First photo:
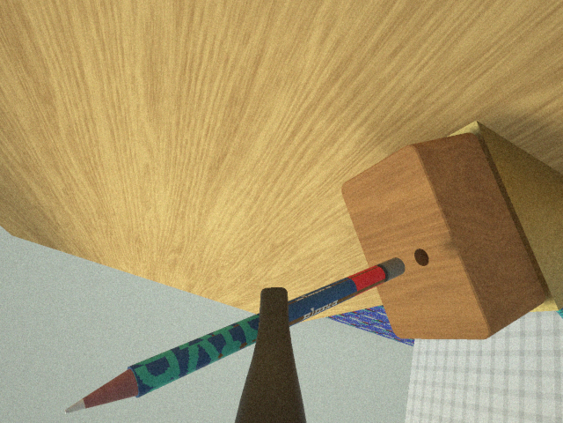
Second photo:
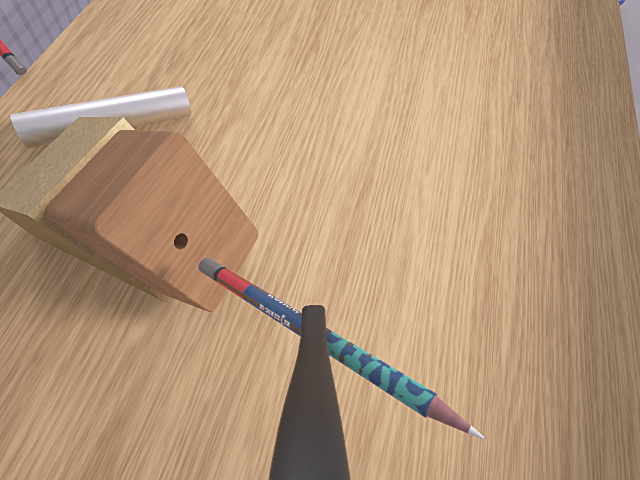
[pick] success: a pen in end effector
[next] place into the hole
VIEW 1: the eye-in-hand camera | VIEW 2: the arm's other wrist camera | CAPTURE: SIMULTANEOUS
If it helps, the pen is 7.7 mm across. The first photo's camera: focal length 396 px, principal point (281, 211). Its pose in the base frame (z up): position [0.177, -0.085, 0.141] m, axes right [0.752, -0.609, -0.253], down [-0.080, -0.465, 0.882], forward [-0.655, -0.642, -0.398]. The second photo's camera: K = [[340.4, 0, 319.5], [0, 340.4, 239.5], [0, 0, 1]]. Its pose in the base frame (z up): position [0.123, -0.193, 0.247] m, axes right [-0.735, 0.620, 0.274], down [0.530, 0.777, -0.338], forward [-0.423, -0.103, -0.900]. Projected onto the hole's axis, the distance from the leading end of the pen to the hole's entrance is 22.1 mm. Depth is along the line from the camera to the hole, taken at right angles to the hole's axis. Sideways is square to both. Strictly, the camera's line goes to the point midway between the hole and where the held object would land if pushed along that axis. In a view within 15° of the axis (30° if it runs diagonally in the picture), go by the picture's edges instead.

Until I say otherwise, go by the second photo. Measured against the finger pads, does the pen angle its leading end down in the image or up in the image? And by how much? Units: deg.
Up, 7°
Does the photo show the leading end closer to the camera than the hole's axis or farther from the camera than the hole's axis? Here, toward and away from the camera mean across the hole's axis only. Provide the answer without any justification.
Closer
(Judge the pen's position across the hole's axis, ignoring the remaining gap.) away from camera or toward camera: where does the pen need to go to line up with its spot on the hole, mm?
away from camera, 1.4 mm
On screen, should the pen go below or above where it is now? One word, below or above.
above
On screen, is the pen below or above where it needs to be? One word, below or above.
below
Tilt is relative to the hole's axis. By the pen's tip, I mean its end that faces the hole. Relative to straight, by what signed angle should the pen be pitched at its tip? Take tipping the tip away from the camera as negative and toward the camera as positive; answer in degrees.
+3°
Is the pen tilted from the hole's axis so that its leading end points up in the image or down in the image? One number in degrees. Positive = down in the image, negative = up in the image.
-10
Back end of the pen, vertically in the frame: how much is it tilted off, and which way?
10°, down
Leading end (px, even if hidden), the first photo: (398, 265)
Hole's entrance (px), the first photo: (421, 257)
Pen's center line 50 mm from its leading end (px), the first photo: (316, 301)
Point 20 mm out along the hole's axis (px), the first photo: (391, 269)
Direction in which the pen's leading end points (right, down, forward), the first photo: [0.76, -0.16, 0.63]
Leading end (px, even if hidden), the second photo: (204, 264)
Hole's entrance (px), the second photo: (181, 241)
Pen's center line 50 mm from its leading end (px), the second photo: (278, 310)
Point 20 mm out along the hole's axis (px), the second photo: (208, 248)
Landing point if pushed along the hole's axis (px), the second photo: (173, 255)
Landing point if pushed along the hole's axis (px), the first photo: (432, 251)
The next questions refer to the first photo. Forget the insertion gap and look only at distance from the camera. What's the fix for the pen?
Move it away from the camera.
